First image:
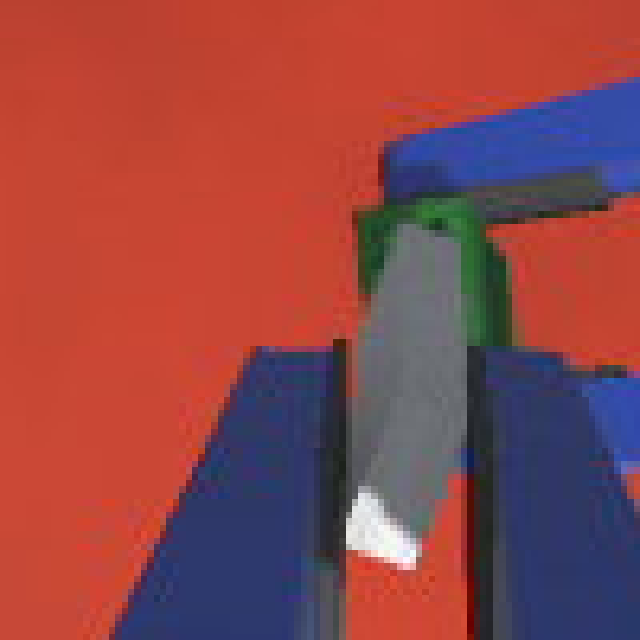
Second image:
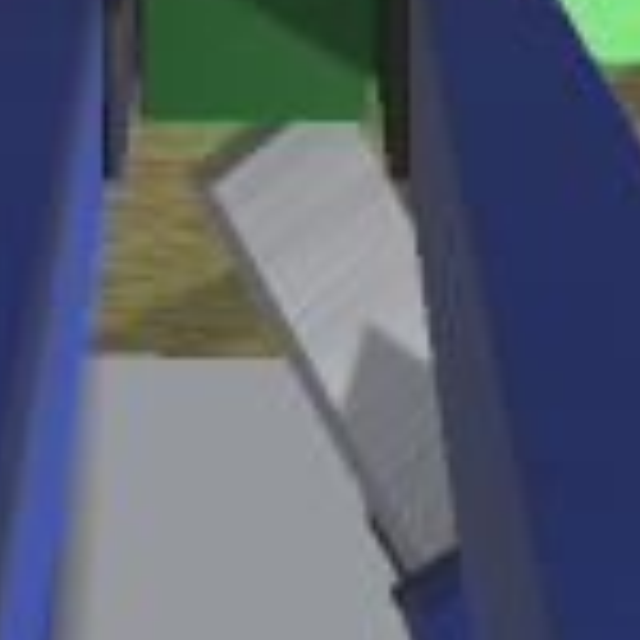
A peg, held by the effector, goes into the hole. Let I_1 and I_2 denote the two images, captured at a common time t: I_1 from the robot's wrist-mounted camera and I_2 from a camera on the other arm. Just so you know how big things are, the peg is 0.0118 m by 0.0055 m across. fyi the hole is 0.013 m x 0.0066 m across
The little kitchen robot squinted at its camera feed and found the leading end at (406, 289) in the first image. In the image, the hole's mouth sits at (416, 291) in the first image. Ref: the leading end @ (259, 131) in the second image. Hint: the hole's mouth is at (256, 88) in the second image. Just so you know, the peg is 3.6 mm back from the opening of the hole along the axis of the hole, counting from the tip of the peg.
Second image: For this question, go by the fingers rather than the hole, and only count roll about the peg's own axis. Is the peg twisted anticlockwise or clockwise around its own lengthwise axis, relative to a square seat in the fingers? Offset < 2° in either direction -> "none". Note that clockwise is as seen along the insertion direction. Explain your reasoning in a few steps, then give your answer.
Across its leading end, its midline runs from (197, 180) to (320, 84)
Square in the fingers, that would run from (190, 173) to (328, 90)
So it's rolled about 20° clockwise
Answer: Clockwise
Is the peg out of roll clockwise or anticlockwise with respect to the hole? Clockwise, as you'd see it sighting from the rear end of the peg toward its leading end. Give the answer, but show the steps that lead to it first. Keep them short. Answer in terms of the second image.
Across its leading end, its midline runs from (197, 180) to (320, 84)
Matched to the hole, that would run from (190, 168) to (330, 94)
So it's rolled about 30° clockwise
Answer: Clockwise
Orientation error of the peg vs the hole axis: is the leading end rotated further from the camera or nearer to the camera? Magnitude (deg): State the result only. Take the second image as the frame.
Further, 6°
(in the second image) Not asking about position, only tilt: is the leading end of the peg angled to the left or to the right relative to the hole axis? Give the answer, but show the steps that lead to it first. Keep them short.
Leading end at (259, 131)
20 mm back along its center line: (388, 361)
If it were straight, that would be at (259, 377)
The difference has a component of 127.7 px to the right
At about 13.28 px/mm, that's 127.7 / 13.28 = 9.6 mm
Its rear end leans asin(9.6 / 20) = 29° that way, so its leading end points to the left
Answer: Left
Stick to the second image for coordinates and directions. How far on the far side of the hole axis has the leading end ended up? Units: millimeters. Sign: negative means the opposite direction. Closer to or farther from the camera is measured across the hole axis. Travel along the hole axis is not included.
+0.3
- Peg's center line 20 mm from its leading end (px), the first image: (405, 375)
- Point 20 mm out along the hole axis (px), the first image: (377, 256)
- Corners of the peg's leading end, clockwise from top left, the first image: (401, 220), (458, 241), (411, 357), (355, 337)
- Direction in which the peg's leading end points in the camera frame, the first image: [0.02, -0.16, 0.99]
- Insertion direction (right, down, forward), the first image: [0.17, 0.32, 0.93]
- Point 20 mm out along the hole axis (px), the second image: (256, 336)
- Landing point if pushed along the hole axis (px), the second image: (259, 86)
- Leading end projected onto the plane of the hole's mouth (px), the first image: (413, 294)
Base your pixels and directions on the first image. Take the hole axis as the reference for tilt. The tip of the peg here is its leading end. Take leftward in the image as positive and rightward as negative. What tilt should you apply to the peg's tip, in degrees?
-8°
